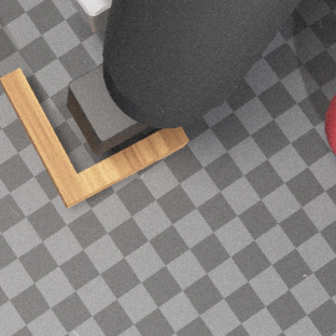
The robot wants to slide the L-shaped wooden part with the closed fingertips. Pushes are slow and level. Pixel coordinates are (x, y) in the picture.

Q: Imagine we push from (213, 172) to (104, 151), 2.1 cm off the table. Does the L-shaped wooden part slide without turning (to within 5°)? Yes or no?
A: No
